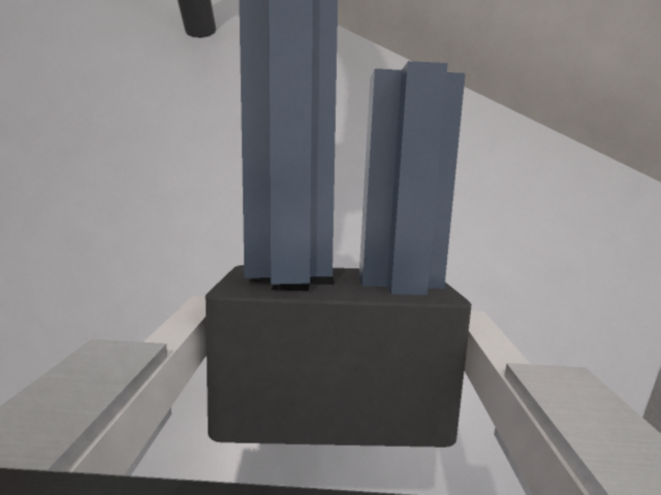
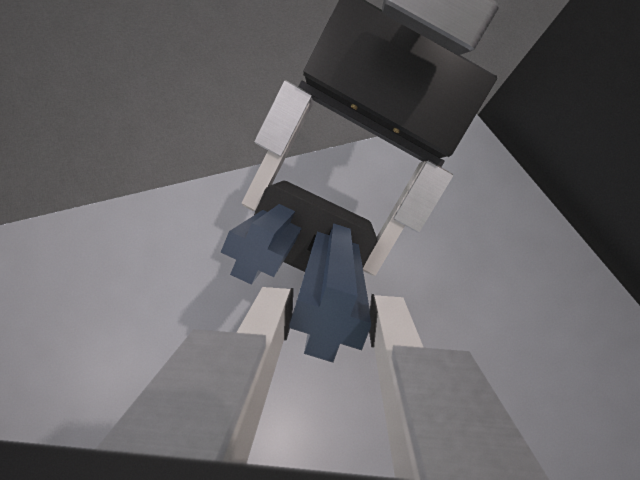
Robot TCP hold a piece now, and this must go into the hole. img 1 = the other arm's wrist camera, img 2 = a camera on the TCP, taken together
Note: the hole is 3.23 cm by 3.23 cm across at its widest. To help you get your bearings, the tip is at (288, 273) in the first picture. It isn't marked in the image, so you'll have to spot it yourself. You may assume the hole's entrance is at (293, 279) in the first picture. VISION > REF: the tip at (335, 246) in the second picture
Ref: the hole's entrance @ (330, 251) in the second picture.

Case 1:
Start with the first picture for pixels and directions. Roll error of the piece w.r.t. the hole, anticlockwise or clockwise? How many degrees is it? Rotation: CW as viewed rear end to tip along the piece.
8 deg anticlockwise
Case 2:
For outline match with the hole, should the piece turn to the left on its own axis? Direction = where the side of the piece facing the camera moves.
yes
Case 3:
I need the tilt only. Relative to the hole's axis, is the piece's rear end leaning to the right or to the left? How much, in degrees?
1 deg left
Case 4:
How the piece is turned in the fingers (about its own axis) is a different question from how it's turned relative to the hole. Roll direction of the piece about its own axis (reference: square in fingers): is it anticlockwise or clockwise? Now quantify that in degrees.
14 deg clockwise
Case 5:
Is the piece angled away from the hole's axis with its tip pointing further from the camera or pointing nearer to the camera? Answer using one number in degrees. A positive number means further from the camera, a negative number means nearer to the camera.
-1
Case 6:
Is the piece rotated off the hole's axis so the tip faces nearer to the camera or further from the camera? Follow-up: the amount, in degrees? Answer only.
1 deg nearer
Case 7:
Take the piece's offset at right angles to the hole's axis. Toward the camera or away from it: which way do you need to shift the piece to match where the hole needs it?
Away
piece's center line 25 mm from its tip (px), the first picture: (288, 207)
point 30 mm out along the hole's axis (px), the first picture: (295, 203)
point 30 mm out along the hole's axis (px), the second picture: (328, 262)
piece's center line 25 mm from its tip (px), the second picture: (334, 256)
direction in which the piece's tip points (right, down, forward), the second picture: [0.06, -0.25, 0.97]
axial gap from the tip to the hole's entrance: 3.9 mm
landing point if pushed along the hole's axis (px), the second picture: (335, 244)
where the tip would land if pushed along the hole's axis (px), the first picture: (288, 283)
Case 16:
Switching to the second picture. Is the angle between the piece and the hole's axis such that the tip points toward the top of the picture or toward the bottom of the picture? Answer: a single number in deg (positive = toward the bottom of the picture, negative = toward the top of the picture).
-1
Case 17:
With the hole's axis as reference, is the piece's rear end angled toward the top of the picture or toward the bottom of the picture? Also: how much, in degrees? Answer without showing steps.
1 deg down
